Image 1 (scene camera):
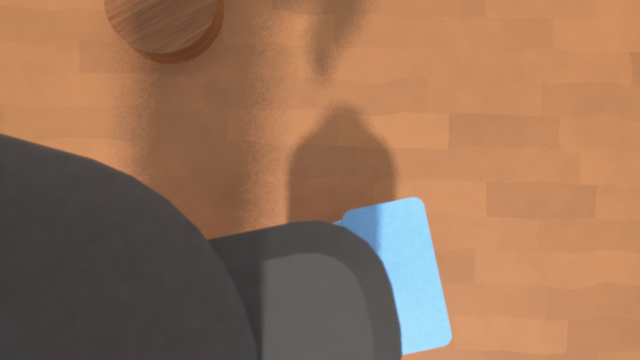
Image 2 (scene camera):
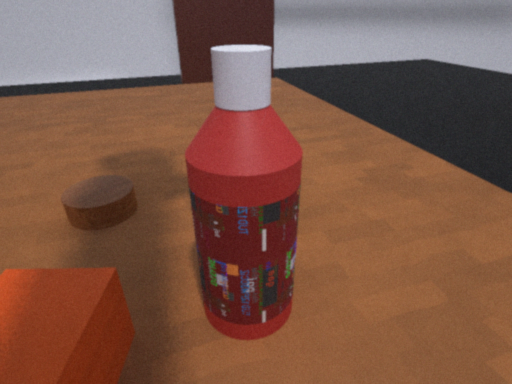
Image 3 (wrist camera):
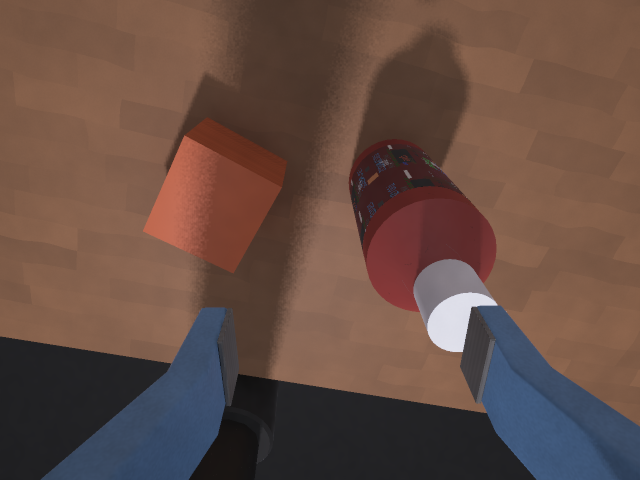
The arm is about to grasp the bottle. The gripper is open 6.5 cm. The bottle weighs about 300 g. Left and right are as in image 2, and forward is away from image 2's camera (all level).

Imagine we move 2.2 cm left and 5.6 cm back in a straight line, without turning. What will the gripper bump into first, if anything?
Nothing
